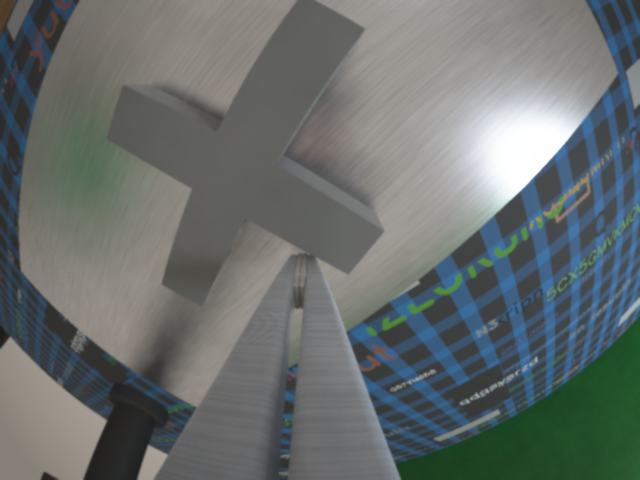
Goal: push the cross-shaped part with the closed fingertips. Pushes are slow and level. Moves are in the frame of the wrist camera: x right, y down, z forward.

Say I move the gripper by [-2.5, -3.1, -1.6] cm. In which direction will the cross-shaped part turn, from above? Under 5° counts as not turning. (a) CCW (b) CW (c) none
c

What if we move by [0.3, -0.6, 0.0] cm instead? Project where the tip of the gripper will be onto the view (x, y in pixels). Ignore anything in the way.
[310, 252]

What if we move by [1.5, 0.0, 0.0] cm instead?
[334, 264]

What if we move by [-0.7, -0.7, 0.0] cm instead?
[288, 249]

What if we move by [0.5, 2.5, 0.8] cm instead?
[314, 309]

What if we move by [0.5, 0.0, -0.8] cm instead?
[312, 266]

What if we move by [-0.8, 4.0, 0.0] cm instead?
[288, 340]
